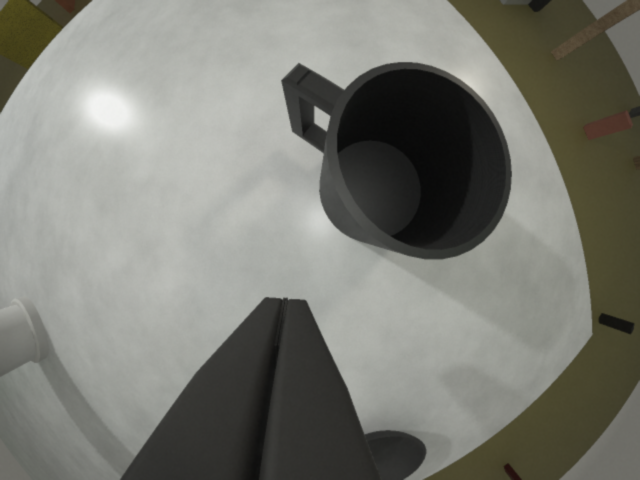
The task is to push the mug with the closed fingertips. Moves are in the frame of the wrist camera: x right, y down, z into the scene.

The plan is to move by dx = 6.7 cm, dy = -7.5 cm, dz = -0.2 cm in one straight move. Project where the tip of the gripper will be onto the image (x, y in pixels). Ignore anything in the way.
[430, 144]

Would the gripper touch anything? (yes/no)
yes
